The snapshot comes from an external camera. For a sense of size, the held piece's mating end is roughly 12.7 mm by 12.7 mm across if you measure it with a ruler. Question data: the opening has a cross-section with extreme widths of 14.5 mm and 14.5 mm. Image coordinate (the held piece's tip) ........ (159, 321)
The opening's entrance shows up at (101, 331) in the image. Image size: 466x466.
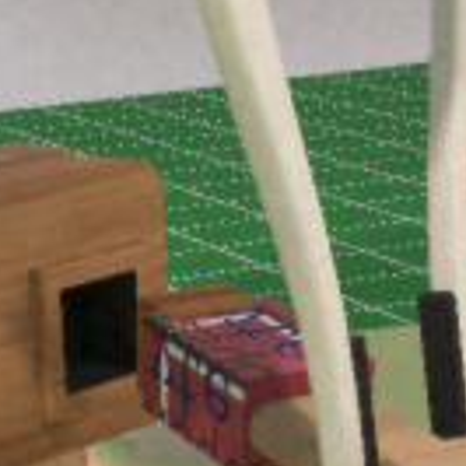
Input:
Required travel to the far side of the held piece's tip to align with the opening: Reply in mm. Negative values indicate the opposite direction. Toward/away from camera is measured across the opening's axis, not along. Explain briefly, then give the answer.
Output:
Leading end at (159, 321), opening at (101, 331)
Gap along the axis ≈ 9.5 mm
Pushed straight in, it lands at (108, 313)
Its miss has a component of 4.3 px to the far side
Scale that way ≈ 5.16 px/mm
Offset = 4.3 / 5.16 = 0.8 mm
Answer: -0.8
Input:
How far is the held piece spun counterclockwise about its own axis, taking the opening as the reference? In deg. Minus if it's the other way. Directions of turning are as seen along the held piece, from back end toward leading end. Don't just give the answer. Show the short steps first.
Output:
Across its leading end, its midline runs from (159, 345) to (160, 297)
Matched to the opening, that would run from (159, 345) to (160, 297)
So it's rolled about 0°
Answer: 0
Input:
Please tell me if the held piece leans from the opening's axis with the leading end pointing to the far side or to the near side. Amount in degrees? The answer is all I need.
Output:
16° to the far side
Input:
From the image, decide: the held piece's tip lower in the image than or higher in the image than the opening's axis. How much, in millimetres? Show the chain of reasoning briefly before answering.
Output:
Leading end at (159, 321), opening at (101, 331)
Gap along the axis ≈ 9.5 mm
Pushed straight in, it lands at (108, 313)
Its miss has a component of 19.0 px toward the top of the picture
Scale that way ≈ 7.44 px/mm
Offset = 19.0 / 7.44 = 2.6 mm
Answer: 2.6 mm higher
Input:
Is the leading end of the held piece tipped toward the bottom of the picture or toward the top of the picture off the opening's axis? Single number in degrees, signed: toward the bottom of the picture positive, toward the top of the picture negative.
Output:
-13
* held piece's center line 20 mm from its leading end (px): (233, 369)
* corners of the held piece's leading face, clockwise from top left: (137, 301), (182, 294), (181, 341), (136, 348)
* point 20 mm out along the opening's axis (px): (211, 349)
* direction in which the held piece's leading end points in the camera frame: [-0.48, -0.25, 0.84]
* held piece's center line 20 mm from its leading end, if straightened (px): (273, 339)
